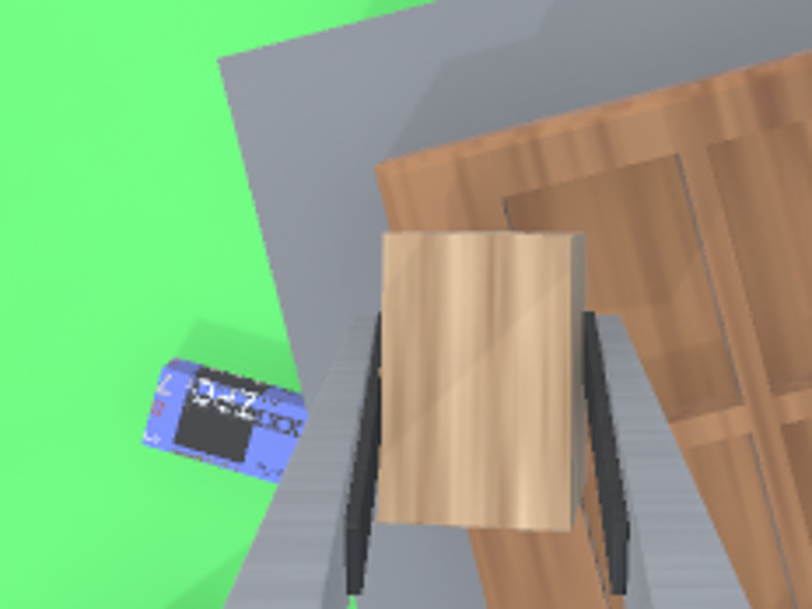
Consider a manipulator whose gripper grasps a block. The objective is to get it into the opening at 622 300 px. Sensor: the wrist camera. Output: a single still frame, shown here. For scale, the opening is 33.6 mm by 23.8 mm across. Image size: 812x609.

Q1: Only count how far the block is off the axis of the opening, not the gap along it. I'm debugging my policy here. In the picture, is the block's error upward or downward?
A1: Downward
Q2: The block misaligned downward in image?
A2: Yes
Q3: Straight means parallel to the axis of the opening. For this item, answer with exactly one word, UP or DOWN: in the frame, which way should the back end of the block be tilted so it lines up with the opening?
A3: DOWN
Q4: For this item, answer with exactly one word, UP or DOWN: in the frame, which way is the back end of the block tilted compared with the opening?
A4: UP
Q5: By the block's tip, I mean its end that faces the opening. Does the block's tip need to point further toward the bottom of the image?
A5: No
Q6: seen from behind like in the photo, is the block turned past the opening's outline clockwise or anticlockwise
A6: clockwise
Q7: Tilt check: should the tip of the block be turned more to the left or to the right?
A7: left
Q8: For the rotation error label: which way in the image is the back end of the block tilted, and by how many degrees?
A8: Left, 6°
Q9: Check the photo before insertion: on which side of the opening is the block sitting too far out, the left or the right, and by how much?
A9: The left, 15.2 mm
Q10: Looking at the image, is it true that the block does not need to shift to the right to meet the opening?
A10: No
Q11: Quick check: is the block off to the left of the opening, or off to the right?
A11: It's off to the left.
